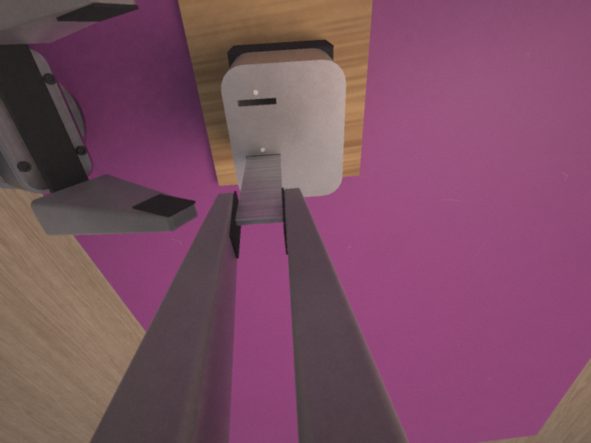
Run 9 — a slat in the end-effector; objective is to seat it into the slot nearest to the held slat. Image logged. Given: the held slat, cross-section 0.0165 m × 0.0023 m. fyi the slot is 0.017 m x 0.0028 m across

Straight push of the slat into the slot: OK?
Yes. It's lined up and straight, so slide it straight in.
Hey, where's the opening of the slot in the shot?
(263, 157)
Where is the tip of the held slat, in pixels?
(264, 157)
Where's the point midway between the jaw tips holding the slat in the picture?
(260, 201)
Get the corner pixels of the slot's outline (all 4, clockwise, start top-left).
(245, 156), (280, 153), (281, 158), (246, 161)
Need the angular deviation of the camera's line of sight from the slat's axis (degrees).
24°
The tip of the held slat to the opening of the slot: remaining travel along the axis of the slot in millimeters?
0 mm
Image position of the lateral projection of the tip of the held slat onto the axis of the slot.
(263, 157)
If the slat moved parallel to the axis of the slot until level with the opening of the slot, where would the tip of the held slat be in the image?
(264, 157)
